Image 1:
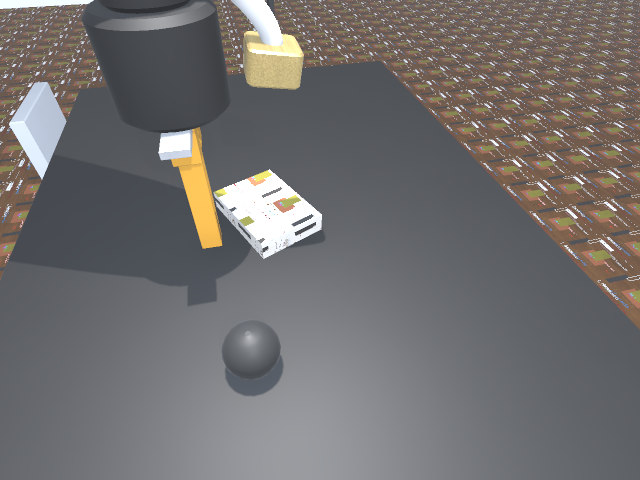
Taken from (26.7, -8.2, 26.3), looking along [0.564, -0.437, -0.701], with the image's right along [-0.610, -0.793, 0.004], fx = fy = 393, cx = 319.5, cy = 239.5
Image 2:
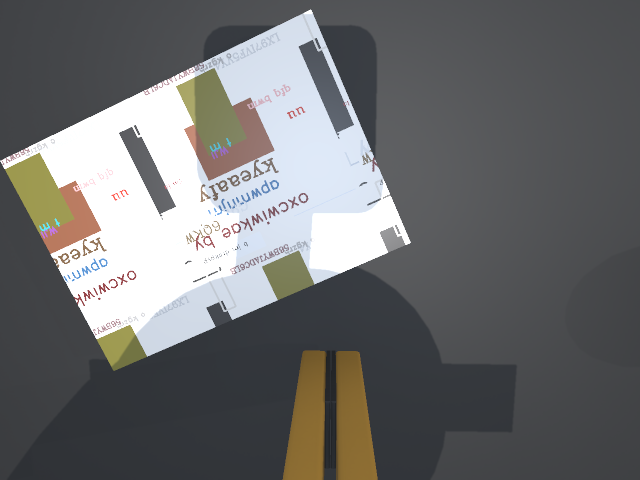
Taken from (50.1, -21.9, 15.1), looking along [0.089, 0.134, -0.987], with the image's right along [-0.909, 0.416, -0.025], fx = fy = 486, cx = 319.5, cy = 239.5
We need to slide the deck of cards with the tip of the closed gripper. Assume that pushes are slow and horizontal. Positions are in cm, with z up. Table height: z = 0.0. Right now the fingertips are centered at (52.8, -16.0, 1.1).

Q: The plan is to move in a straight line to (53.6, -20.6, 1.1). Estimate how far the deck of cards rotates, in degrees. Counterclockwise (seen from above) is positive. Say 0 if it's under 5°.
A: 0
